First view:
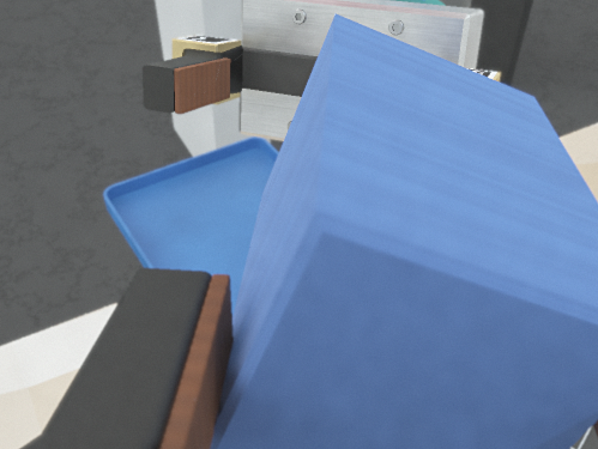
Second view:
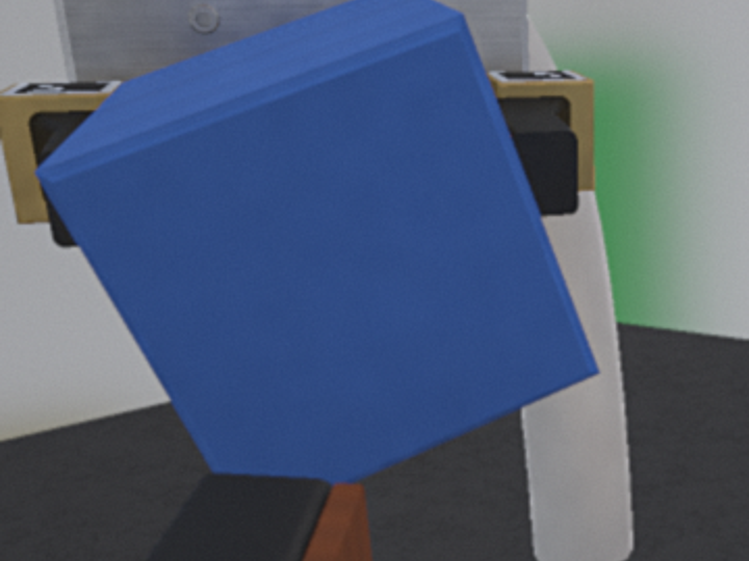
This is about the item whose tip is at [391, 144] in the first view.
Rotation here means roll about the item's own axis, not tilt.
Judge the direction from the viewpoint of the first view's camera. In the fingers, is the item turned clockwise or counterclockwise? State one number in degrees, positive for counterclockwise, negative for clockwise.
-19

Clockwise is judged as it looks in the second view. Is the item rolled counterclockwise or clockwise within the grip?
counterclockwise

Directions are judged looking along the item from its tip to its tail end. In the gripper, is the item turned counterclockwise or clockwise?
counterclockwise

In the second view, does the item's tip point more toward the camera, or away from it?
toward

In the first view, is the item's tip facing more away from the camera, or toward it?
away

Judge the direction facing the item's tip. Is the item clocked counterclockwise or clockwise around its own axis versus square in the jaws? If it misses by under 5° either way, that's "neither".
counterclockwise
